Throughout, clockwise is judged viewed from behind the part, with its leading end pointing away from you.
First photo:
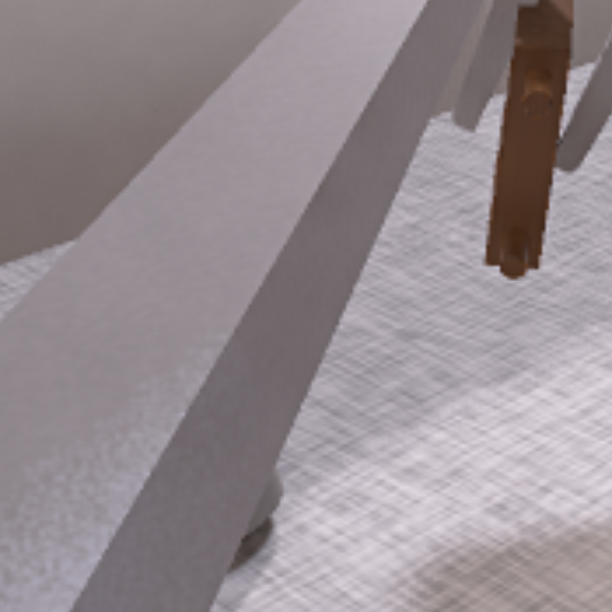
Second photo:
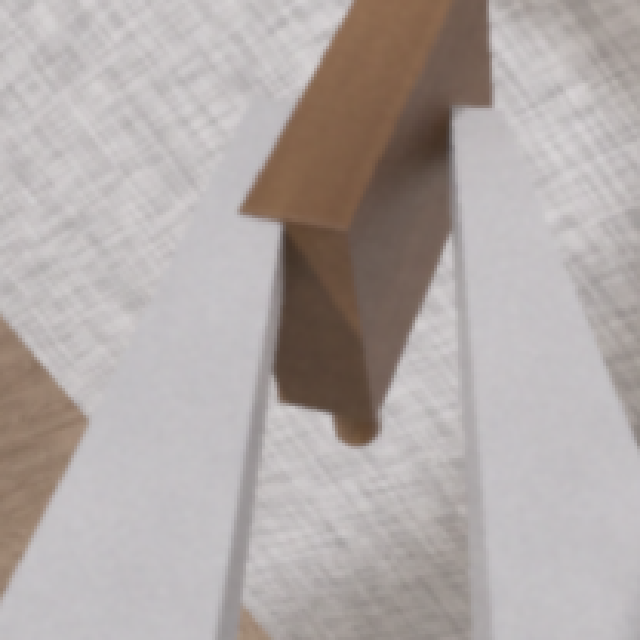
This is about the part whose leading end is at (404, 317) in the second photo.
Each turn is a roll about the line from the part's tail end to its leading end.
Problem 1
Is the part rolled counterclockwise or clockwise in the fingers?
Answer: Clockwise
